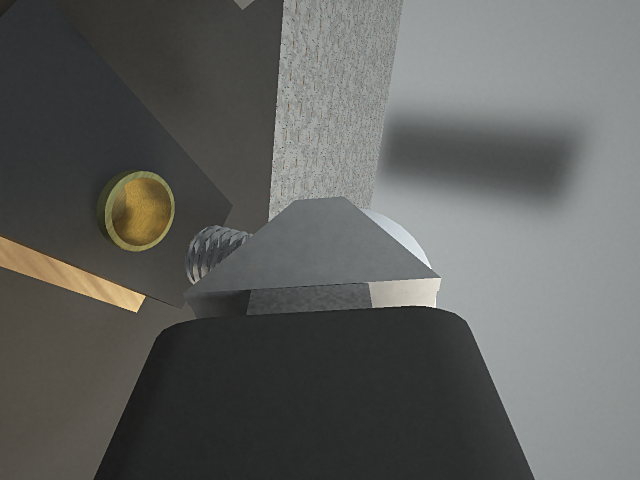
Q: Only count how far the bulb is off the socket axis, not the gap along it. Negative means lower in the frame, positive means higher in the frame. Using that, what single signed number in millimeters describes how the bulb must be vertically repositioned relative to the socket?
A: +10.0 mm
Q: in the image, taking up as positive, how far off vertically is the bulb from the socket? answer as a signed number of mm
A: -10.0 mm
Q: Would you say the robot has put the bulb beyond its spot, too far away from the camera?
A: Yes
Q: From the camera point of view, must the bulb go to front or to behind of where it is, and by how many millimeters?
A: To front, 16.0 mm
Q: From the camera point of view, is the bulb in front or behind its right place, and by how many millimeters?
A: Behind, 16.0 mm
